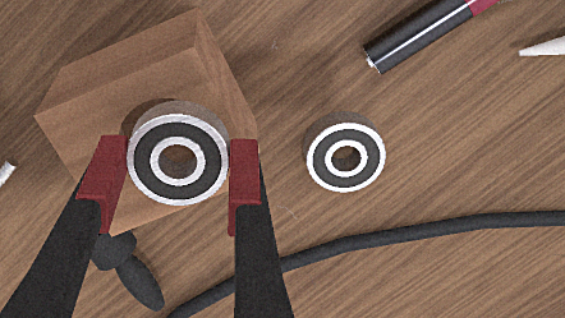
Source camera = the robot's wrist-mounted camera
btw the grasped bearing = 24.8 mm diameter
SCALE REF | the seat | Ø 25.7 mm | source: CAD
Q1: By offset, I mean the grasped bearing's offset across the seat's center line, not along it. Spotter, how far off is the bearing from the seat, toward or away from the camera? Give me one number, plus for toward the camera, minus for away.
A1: +4.3 mm

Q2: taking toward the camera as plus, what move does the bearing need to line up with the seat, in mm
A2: -4.3 mm

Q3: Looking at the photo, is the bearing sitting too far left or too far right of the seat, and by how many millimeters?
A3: Too far right, 3.4 mm
